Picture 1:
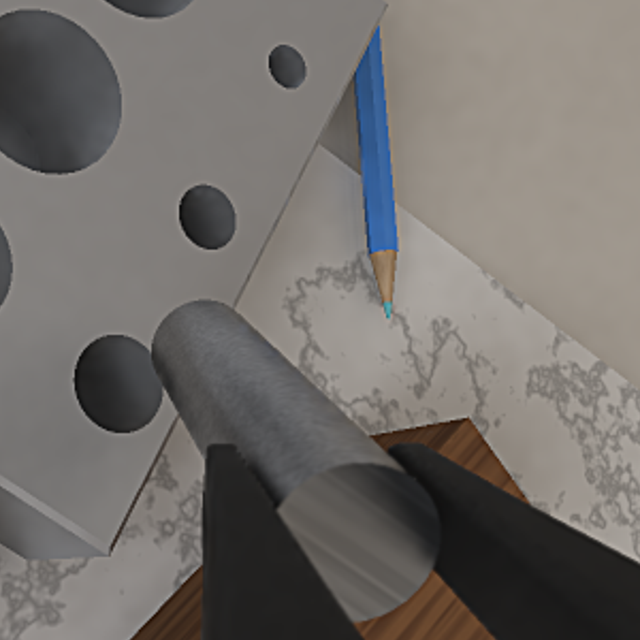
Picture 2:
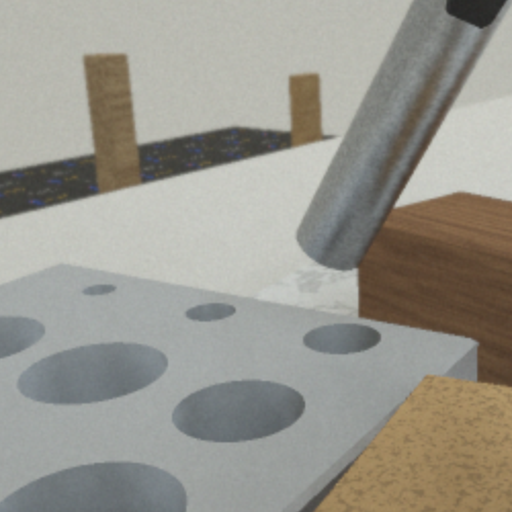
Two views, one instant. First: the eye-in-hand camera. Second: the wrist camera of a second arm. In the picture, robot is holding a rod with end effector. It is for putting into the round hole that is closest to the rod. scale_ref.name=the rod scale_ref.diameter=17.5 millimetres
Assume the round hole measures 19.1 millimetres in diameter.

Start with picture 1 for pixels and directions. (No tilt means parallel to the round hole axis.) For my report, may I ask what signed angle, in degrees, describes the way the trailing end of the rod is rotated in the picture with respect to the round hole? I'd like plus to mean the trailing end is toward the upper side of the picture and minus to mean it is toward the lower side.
-17°

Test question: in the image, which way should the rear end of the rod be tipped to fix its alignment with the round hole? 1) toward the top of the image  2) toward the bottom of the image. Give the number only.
1

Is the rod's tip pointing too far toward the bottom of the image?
No

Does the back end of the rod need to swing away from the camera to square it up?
Yes

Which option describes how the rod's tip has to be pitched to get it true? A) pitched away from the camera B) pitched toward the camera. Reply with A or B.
B

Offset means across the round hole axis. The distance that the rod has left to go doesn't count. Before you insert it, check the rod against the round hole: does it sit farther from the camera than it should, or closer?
Farther

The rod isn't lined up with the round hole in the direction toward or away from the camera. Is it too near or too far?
Too far

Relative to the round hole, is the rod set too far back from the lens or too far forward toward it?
Too far back from the lens, 4.9 mm.
